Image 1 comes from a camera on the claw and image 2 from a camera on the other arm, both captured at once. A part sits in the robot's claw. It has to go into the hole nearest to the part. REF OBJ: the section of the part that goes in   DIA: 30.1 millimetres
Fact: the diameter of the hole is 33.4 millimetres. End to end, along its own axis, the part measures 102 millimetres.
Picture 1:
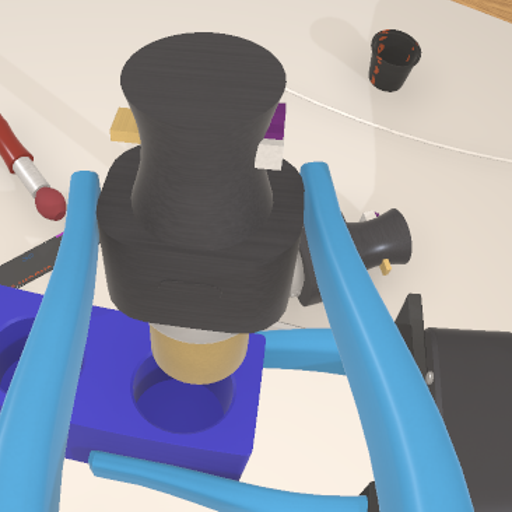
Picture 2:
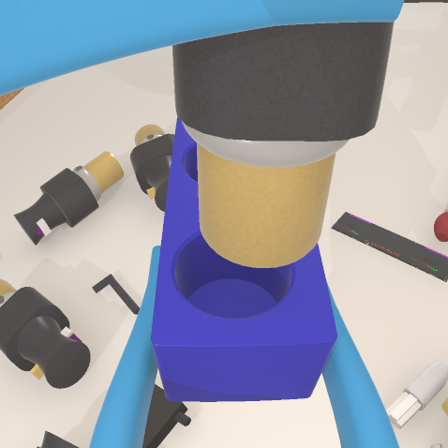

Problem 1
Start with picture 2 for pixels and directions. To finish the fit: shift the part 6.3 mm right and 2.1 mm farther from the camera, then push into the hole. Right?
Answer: No. That move goes the wrong way. Tilt the part's tail end 4.1° closer to the camera, pivoting on its tip. Move the part 6.3 mm left and 2.1 mm farther from the camera. Then push it straight in.
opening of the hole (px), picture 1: [183, 386]
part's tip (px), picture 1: [199, 345]
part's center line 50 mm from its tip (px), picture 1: [201, 244]
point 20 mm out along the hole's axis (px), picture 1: [187, 358]
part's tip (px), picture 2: [260, 226]
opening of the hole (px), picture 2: [233, 267]
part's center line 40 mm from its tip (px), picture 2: [270, 71]
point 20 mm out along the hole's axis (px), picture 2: [235, 215]
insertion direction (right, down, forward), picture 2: [0.01, 0.76, 0.65]
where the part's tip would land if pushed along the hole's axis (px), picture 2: [255, 274]
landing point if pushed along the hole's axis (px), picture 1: [194, 372]

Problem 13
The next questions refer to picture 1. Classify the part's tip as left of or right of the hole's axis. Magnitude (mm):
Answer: right, 2.9 mm
